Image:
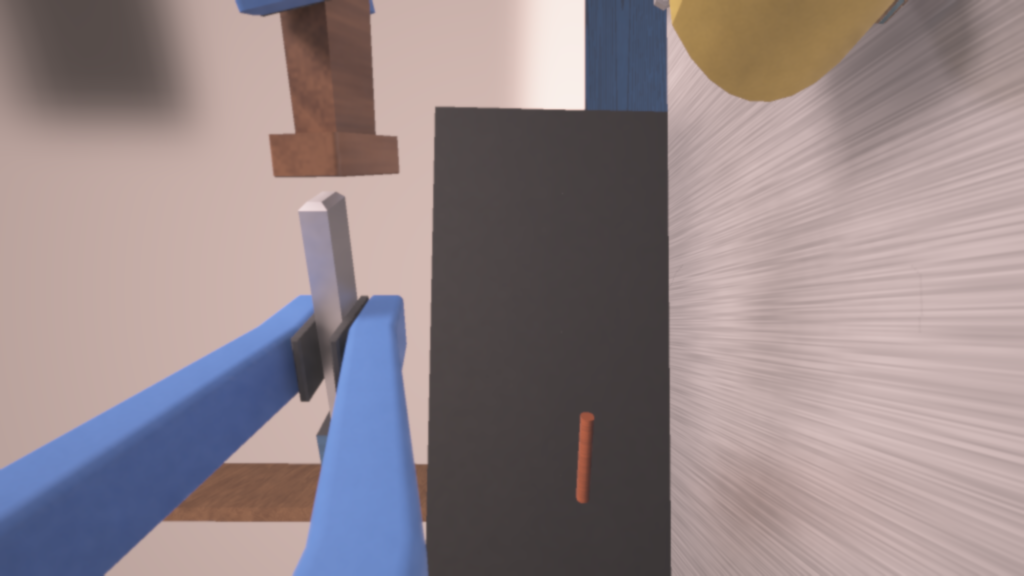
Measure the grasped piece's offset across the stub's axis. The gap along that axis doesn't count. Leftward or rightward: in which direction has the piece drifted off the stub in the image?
Rightward
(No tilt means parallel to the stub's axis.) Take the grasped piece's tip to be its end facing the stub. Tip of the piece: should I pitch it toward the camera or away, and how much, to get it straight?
Away, 9°
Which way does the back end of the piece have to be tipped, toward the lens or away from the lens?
Toward the lens
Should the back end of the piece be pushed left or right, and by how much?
Left, 2°
